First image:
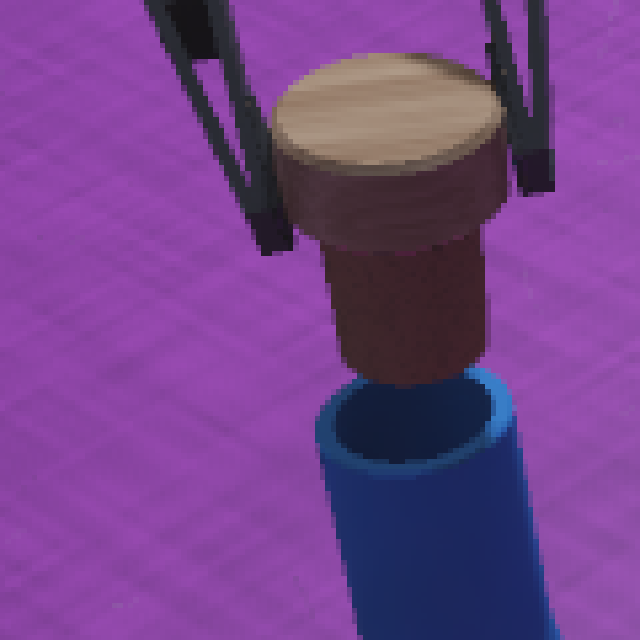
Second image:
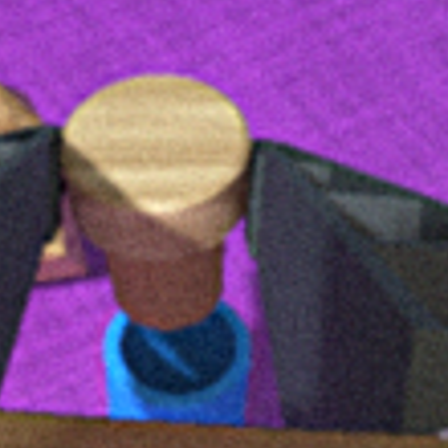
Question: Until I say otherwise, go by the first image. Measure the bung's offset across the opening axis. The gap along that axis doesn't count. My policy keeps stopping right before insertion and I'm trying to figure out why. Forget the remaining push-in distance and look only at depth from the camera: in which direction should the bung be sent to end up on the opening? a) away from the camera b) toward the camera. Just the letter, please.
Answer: a

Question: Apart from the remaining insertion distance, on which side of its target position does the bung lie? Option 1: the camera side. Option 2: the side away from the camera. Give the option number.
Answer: 1

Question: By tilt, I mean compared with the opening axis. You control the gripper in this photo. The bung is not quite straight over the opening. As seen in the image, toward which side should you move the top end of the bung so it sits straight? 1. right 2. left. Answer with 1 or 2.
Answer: 2

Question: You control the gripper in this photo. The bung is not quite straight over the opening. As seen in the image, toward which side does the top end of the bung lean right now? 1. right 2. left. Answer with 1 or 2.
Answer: 1

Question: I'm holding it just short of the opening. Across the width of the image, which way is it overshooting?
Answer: To the right.
